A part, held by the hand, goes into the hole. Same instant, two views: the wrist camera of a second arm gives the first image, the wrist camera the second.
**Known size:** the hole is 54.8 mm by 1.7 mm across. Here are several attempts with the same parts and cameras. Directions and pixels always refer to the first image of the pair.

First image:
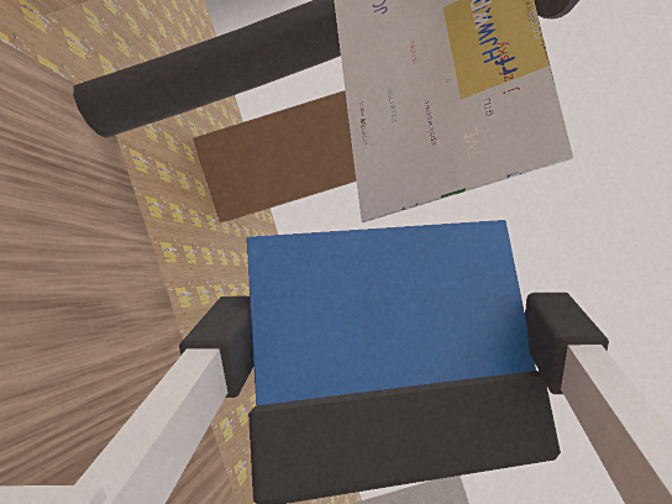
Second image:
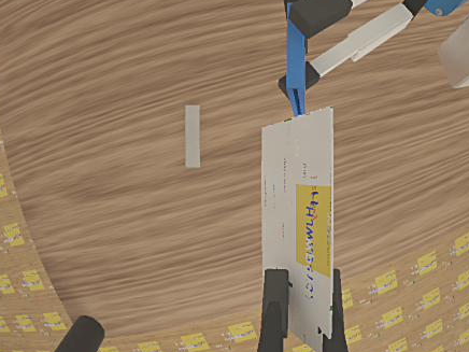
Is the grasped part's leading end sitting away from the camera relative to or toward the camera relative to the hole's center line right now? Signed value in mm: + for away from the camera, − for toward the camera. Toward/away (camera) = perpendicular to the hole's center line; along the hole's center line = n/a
7

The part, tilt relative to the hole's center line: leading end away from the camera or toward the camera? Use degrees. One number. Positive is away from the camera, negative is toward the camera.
0

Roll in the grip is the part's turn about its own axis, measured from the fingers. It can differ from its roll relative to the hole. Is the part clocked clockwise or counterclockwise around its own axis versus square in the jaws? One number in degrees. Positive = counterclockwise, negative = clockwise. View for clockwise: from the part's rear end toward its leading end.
-30
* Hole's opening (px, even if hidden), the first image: (381, 233)
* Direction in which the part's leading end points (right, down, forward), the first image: [0.13, 0.96, -0.24]

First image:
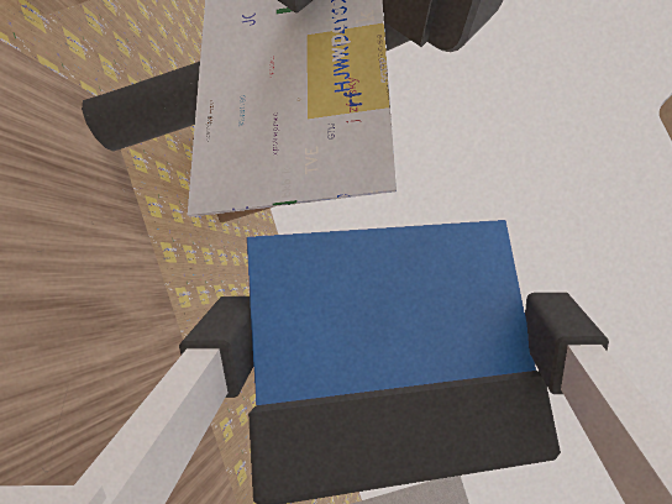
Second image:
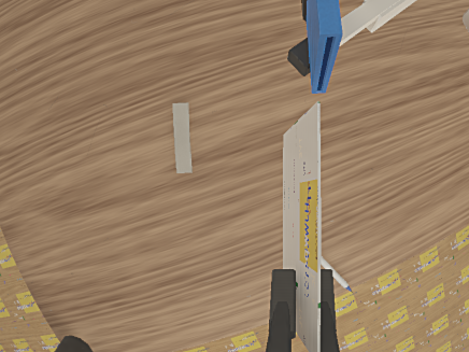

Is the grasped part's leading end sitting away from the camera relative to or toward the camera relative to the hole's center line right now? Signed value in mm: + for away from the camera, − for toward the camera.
9

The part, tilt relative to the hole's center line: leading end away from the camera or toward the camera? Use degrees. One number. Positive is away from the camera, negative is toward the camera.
-4

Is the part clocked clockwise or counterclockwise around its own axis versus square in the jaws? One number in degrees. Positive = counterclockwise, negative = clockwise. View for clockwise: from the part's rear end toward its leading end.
-15
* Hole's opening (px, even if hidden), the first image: (381, 233)
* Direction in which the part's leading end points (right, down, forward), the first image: [0.06, 0.95, -0.31]

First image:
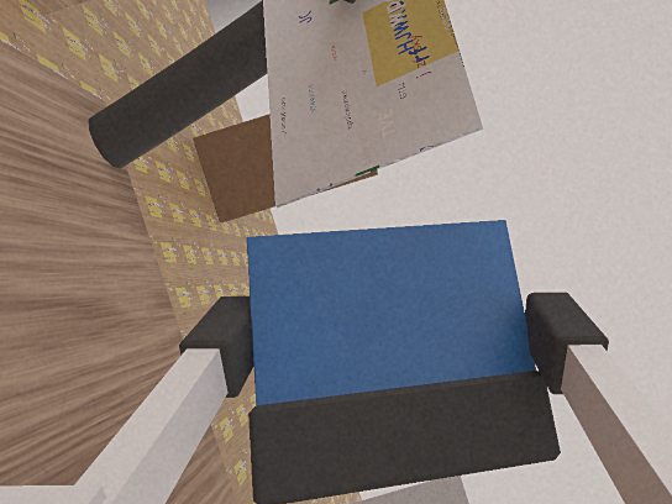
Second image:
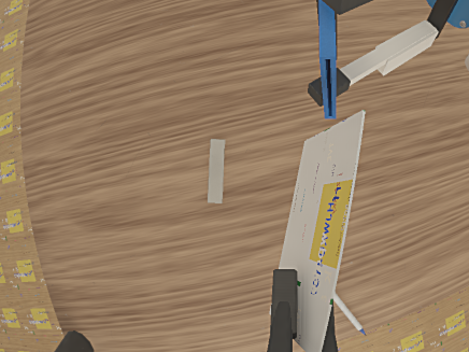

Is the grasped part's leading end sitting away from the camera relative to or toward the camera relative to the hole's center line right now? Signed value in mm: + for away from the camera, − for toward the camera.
0

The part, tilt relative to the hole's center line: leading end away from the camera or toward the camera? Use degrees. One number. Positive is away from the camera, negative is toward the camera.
-10

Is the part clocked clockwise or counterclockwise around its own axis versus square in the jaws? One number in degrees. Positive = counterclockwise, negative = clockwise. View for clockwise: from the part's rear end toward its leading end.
-22
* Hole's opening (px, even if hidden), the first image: (381, 233)
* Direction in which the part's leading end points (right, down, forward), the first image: [0.15, 0.91, -0.40]

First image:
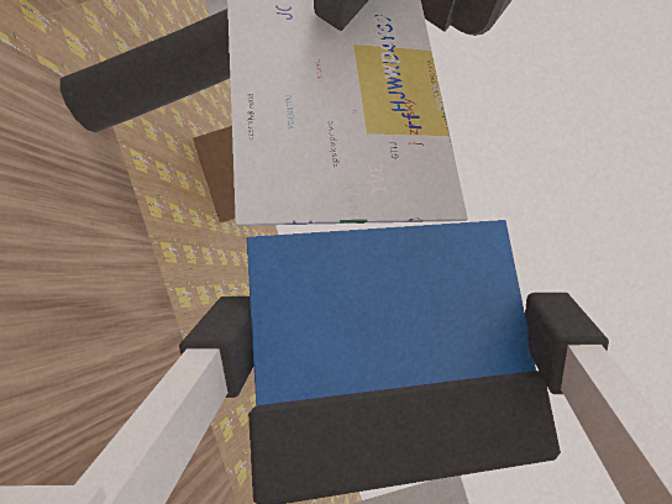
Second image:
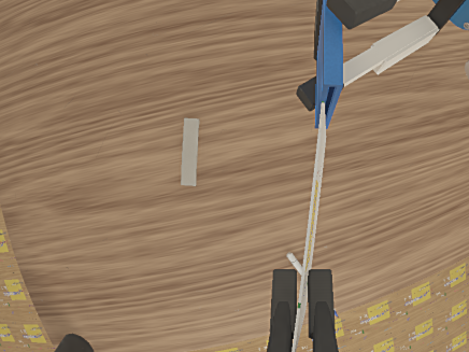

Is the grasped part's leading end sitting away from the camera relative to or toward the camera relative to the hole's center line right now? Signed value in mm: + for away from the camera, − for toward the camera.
-1

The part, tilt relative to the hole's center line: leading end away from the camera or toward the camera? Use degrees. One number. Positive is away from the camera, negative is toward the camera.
-5

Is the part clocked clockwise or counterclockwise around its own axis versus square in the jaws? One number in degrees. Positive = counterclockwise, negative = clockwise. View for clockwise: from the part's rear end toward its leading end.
5
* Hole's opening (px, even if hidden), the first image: (381, 233)
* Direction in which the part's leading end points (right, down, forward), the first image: [0.14, 0.94, -0.31]
